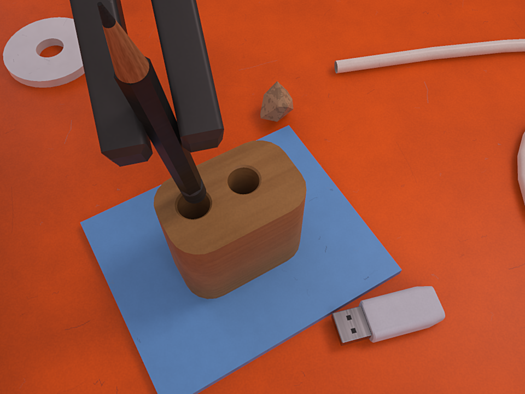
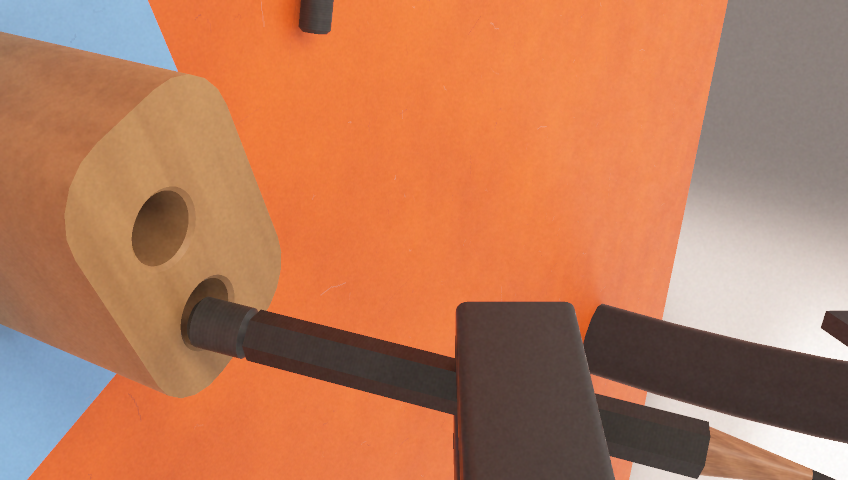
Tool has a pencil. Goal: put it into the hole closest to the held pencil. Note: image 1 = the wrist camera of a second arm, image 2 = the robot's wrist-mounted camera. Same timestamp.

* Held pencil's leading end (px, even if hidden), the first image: [195, 193]
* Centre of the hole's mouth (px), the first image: [193, 203]
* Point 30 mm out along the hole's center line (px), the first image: [181, 152]
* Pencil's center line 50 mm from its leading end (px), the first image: [163, 131]
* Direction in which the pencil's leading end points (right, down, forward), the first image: [0.03, 0.31, 0.95]
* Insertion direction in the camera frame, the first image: [0.00, 0.52, 0.86]
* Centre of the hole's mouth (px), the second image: [208, 313]
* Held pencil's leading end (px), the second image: [196, 320]
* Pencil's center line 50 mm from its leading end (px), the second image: [501, 398]
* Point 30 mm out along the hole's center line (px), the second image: [364, 370]
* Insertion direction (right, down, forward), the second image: [-0.88, -0.25, 0.40]
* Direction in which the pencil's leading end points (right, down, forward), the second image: [-0.96, -0.22, 0.18]
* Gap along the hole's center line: 0.9 mm
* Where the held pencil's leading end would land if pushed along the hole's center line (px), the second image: [192, 318]
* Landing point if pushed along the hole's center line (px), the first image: [195, 194]

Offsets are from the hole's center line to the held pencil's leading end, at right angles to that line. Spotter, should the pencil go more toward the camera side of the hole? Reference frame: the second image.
No

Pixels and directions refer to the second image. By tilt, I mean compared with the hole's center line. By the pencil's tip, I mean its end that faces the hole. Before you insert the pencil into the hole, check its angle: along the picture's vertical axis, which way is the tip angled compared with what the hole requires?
Down

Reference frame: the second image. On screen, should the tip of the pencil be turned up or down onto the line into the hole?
up

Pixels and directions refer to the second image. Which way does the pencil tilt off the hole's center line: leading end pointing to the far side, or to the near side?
Near side

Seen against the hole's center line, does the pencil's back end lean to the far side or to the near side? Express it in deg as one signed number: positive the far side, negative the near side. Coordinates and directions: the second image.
12
